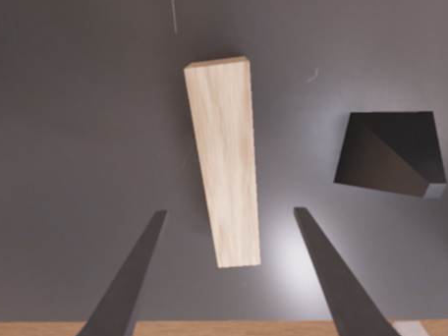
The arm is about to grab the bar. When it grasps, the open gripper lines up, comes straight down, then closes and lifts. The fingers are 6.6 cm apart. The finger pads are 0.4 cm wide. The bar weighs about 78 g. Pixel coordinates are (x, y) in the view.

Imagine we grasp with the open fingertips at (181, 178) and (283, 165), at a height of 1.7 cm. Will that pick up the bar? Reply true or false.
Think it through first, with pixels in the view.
Way in: clear.
The fingers overlap it by 1.4 cm from their tips.
Width at the pads: 3.0 cm
Once gripped, the pads press on it head-on.
Weight: about 78 g
Center of mass: (229, 175), 0.3 cm horizontally from the middle of where it's gripped
The pads can hold that.
Answer: true
